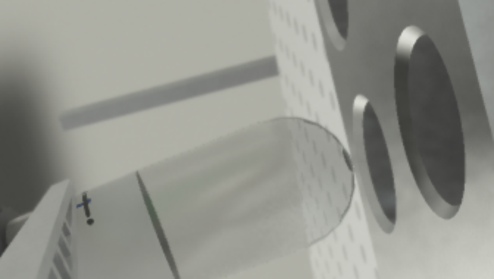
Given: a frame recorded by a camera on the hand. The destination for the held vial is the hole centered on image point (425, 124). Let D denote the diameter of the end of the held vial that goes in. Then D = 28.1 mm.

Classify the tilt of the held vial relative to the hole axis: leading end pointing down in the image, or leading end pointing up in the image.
up
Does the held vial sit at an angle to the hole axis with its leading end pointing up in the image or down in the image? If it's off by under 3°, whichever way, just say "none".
up
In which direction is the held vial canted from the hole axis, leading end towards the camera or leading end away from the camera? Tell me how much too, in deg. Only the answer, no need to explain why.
away, 2°
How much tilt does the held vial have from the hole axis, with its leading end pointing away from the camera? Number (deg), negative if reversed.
2
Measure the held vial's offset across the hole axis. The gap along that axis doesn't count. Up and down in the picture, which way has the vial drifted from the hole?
Down
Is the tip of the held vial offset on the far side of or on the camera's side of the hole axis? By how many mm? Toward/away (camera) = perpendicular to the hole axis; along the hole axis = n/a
far side, 16.5 mm
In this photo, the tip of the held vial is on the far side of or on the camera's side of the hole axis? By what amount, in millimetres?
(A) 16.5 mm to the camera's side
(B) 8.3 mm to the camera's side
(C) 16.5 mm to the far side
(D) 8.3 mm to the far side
C
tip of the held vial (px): [347, 159]
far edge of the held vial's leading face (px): [344, 160]
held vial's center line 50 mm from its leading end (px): [121, 246]
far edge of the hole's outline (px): [402, 131]
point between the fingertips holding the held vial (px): [91, 249]
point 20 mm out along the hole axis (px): [312, 151]
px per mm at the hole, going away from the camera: 1.7
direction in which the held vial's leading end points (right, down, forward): [0.92, -0.35, -0.15]
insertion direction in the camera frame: [0.96, -0.22, -0.17]
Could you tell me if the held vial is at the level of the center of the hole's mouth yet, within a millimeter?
no
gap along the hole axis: 11.2 mm
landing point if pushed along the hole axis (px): [404, 146]
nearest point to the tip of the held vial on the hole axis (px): [361, 139]
